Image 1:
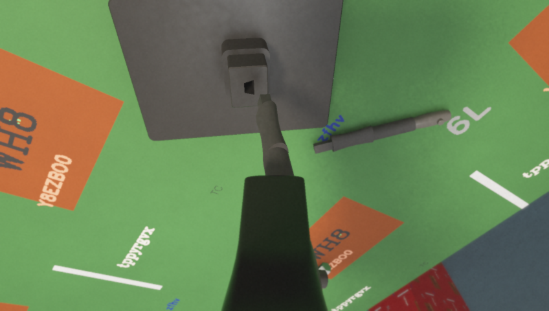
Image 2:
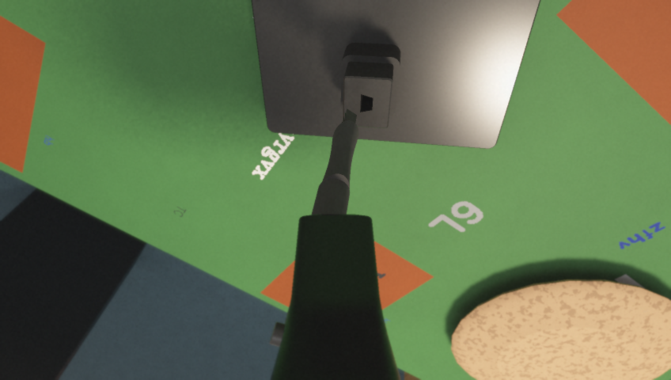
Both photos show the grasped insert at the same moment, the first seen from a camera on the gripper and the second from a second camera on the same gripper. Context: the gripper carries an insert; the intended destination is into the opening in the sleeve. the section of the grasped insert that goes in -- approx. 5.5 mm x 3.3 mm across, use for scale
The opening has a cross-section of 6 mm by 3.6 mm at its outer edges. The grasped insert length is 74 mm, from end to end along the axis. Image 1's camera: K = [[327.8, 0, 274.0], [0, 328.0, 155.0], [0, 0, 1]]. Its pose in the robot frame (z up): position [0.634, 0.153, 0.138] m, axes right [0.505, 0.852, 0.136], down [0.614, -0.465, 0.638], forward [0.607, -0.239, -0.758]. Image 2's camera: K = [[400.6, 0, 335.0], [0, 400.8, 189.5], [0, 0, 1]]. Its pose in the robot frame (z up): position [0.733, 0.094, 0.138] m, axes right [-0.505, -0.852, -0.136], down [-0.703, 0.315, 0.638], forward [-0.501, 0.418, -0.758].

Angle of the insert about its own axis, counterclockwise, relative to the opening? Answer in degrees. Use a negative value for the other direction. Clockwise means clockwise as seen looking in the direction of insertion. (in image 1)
-17
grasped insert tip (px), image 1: [263, 99]
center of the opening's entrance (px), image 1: [249, 87]
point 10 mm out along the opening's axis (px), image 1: [251, 101]
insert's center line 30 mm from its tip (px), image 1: [274, 153]
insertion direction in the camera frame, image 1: [-0.14, -0.64, 0.76]
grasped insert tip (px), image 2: [349, 118]
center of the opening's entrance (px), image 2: [366, 103]
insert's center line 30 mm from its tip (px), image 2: [335, 186]
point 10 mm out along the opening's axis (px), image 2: [363, 120]
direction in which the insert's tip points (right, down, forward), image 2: [0.13, -0.65, 0.75]
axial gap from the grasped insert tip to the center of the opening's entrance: 9.1 mm
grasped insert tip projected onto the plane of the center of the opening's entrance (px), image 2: [352, 102]
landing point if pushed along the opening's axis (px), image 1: [260, 87]
